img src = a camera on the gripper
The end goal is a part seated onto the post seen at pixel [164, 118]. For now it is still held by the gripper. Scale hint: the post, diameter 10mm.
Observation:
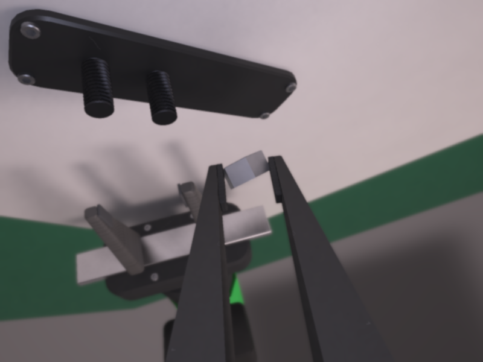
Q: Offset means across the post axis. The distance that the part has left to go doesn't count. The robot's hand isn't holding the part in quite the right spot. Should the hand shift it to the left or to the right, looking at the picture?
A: It should shift it to the left.
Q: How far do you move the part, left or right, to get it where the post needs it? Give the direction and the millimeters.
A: 25 mm left
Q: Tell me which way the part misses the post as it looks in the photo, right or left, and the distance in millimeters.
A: Right, 25 millimeters
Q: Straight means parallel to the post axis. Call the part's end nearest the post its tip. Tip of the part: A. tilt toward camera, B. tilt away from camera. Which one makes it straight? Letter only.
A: B
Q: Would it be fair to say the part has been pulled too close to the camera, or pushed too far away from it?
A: pushed
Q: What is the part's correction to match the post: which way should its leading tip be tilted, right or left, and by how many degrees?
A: Right, 13.7 degrees
